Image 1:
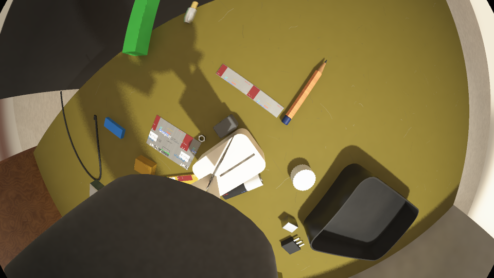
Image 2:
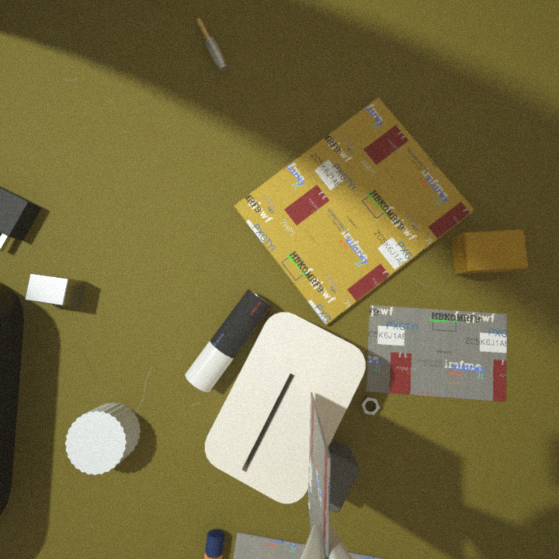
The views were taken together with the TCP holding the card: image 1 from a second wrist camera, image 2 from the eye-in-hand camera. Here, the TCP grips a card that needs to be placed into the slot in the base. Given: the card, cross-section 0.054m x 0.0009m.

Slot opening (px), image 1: [236, 165]
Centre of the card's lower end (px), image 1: [224, 152]
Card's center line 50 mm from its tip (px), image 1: [216, 168]
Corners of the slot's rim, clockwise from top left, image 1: [219, 175], [253, 153], [255, 154], [220, 177]
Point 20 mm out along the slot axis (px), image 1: [235, 172]
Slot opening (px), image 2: [268, 422]
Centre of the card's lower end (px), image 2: [310, 445]
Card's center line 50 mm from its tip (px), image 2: [317, 494]
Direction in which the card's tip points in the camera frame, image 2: [0.03, 0.09, 1.00]
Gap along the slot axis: 3.6 mm
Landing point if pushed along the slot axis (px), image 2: [309, 443]
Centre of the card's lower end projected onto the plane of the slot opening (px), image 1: [225, 151]
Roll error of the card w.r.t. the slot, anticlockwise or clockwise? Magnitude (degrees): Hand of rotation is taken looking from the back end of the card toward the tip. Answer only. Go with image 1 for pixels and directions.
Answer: Anticlockwise, 25°
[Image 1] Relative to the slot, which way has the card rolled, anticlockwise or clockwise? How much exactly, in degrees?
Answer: Anticlockwise, 25°
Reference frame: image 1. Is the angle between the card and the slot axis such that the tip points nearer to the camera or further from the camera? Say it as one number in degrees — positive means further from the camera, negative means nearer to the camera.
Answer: 0
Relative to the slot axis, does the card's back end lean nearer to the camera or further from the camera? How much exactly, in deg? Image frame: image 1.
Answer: 0°
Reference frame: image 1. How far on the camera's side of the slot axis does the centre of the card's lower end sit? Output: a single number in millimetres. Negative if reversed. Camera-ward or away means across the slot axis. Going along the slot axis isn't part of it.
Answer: 13.4
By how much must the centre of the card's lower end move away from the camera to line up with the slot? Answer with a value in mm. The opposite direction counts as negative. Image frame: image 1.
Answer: 13.4
